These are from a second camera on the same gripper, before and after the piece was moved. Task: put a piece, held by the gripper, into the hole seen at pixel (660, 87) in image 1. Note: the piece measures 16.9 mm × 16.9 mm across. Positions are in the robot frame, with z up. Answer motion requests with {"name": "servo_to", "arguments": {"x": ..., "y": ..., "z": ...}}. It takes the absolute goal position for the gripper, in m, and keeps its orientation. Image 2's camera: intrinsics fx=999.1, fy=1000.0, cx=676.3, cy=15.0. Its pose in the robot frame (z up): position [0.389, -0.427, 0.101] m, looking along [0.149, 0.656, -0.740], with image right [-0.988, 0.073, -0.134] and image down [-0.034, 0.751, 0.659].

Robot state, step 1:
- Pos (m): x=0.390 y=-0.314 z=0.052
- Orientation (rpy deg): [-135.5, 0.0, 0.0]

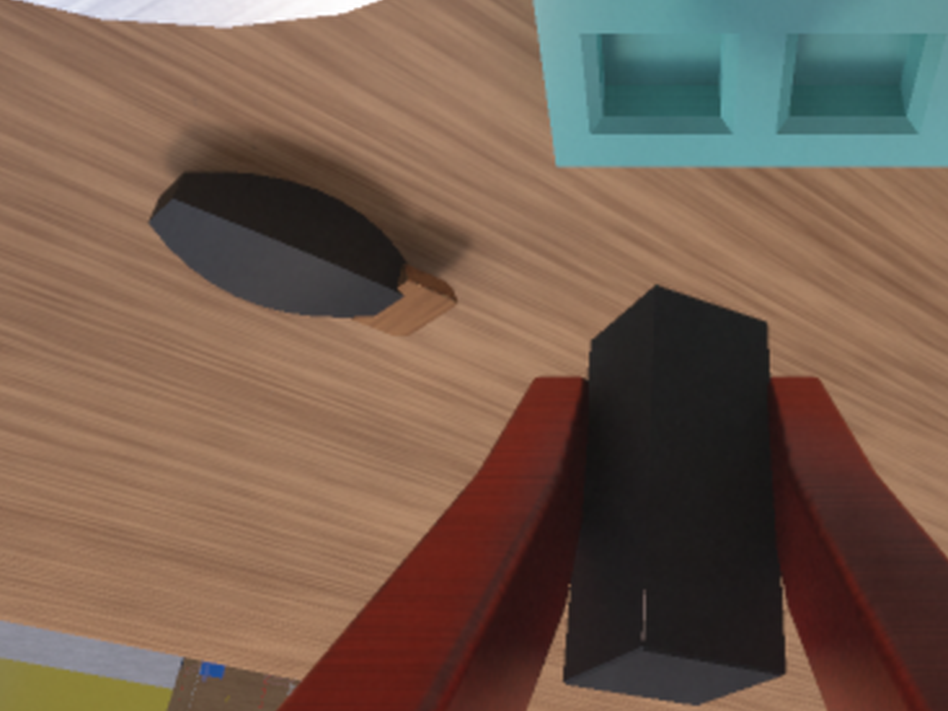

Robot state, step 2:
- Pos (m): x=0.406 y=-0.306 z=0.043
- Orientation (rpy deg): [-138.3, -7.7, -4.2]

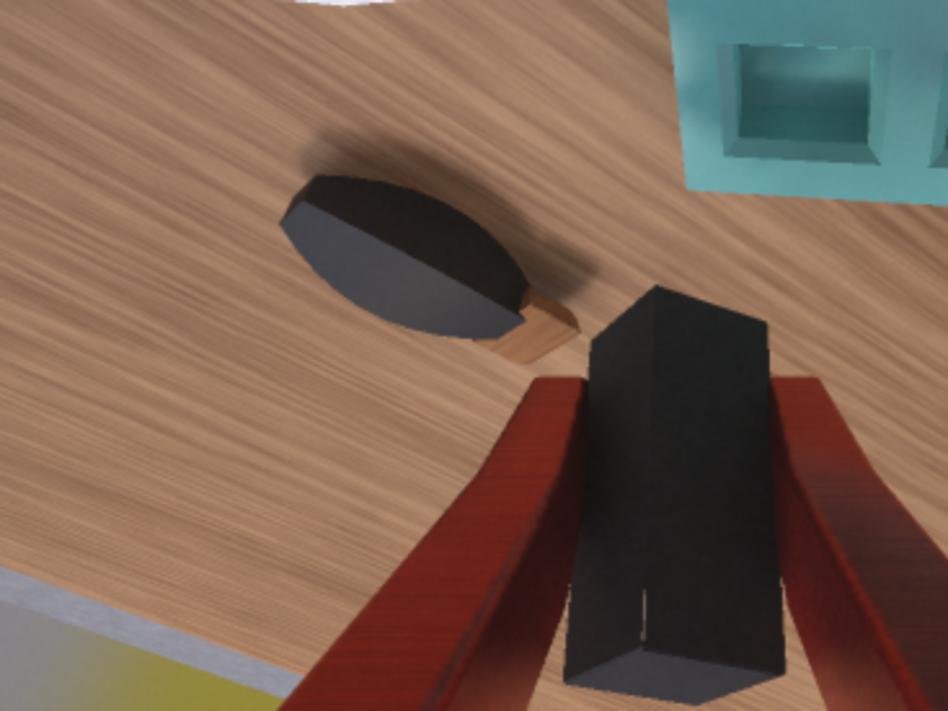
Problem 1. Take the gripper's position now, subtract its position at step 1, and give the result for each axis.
x=0.016 y=0.008 z=-0.009
